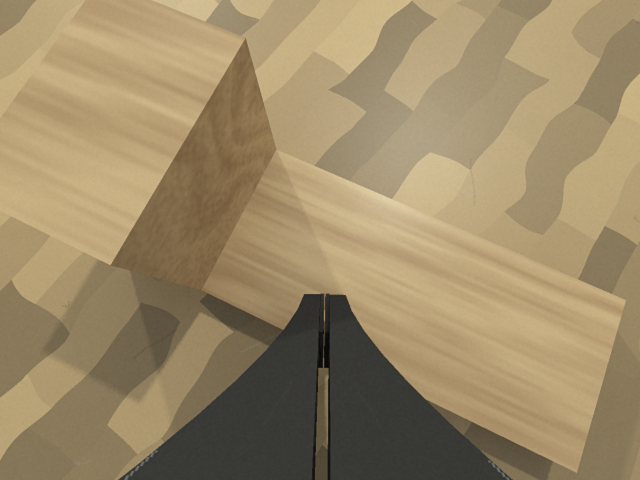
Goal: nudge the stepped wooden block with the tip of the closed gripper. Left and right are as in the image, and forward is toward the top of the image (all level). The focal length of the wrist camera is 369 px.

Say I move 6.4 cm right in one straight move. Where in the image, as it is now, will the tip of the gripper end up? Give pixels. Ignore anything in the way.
(554, 311)

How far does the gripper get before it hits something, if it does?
All the way

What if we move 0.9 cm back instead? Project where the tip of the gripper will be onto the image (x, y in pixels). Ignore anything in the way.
(324, 345)
